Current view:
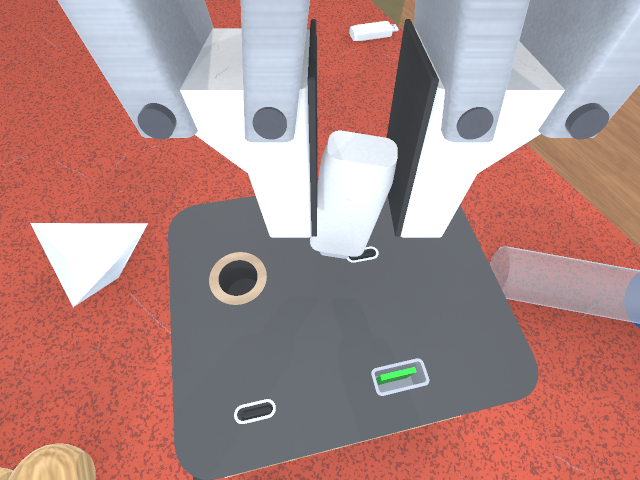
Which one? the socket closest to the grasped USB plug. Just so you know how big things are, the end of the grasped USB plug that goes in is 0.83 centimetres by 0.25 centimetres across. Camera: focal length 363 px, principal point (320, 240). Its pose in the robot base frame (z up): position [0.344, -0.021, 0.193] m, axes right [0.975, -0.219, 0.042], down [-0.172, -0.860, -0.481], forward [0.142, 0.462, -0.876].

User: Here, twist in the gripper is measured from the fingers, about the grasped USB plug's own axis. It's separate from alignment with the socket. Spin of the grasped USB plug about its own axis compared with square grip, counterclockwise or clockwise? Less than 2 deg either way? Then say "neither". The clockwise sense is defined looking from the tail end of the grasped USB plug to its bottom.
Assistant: Clockwise

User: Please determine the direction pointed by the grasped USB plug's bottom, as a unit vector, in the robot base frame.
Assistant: [-0.05, 0.00, -1.00]

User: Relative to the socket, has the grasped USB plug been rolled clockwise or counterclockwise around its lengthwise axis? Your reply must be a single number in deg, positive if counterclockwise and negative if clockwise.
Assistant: -20

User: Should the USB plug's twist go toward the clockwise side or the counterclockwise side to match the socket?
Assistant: counterclockwise

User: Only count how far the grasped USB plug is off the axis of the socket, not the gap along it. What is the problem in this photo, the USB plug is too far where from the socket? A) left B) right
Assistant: A

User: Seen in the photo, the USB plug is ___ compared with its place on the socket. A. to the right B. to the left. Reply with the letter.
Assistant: B

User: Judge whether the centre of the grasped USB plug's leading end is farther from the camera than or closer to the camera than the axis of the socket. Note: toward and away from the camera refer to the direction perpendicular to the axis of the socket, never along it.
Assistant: Closer

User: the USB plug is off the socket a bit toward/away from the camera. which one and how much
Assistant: toward, 5 mm

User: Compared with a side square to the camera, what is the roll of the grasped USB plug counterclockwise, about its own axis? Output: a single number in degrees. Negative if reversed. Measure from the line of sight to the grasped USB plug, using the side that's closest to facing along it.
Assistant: 7

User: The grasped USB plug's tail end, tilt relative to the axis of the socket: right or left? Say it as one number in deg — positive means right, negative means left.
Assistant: 3

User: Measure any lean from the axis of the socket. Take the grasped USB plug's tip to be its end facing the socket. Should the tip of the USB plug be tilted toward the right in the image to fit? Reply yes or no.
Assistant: yes

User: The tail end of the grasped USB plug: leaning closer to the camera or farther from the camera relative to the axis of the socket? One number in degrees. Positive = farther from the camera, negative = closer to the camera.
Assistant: 1

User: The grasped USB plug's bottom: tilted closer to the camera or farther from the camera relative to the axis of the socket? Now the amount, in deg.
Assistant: Closer, 1 deg

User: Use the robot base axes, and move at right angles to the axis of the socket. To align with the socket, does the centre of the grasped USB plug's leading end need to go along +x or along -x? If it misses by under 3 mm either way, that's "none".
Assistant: +x

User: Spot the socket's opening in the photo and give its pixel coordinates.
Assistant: (362, 254)

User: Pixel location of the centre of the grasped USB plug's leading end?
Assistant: (334, 253)

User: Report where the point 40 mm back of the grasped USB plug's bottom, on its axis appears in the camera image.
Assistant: (360, 156)

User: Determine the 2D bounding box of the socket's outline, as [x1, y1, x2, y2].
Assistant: [348, 248, 376, 260]

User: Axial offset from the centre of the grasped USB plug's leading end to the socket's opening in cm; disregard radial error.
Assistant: 0.6 cm

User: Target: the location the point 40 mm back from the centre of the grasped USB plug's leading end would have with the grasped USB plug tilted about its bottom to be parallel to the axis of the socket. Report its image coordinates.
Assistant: (350, 157)

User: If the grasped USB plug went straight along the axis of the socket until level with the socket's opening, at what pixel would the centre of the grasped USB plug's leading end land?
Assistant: (332, 262)
